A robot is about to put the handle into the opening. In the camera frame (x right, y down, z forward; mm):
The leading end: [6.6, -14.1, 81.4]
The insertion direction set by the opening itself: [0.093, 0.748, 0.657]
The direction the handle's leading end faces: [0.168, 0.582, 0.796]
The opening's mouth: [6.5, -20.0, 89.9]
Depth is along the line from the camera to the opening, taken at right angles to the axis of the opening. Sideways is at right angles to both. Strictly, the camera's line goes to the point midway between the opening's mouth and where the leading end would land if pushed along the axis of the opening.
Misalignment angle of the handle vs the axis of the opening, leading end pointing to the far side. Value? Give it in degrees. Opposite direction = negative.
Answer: 12
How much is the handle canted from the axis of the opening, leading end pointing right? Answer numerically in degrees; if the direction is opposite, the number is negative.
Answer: 4
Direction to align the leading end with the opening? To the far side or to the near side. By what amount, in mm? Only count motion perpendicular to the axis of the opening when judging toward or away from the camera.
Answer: Far side, 10.3 mm
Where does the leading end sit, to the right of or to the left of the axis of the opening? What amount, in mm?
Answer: Right, 0.6 mm
